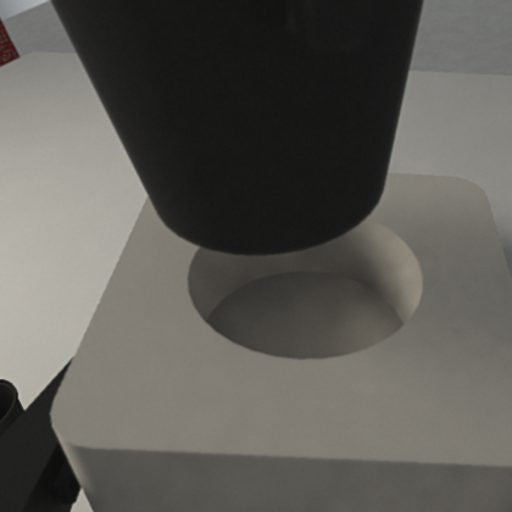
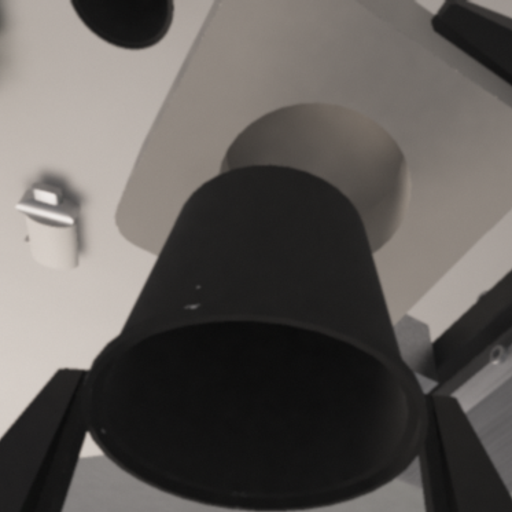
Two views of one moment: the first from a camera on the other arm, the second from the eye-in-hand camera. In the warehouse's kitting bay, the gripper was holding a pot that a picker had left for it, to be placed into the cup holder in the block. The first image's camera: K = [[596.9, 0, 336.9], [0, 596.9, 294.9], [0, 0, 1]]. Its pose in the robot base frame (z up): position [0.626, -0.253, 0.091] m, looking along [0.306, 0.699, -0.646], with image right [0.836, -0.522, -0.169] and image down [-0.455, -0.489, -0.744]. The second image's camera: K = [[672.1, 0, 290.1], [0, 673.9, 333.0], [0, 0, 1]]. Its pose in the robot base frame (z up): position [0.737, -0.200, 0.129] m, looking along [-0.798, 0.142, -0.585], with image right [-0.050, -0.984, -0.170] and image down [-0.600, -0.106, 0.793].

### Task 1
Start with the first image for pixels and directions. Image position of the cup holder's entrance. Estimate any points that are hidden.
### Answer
(306, 271)
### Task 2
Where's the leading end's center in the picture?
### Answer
(269, 179)
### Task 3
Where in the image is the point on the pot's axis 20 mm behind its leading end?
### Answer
(252, 43)
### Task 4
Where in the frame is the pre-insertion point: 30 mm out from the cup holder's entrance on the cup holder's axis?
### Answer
(309, 83)
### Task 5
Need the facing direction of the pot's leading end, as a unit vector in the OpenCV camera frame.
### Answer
[0.03, 0.71, 0.71]
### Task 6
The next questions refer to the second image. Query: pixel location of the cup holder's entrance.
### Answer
(313, 195)
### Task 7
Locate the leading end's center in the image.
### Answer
(270, 246)
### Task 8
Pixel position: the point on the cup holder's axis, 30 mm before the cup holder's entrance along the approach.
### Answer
(311, 300)
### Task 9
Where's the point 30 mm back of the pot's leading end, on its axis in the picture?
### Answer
(258, 381)
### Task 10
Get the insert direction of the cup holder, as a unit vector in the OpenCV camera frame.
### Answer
[0.04, -0.69, 0.72]
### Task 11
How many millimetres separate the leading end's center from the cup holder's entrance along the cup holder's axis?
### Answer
13.0 mm
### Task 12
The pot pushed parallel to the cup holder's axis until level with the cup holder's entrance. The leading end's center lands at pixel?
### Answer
(274, 205)
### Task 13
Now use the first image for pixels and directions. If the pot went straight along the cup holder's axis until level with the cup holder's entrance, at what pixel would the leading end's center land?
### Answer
(272, 249)
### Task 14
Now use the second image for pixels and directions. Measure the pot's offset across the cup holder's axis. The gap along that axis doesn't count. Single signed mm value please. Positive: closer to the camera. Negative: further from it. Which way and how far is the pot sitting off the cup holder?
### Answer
-2.7
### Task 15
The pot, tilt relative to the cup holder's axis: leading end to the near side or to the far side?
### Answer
near side
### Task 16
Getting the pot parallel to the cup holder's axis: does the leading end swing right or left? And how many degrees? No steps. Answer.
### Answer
0.0°
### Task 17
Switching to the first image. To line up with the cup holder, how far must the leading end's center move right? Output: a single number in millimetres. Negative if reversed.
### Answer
+5.4
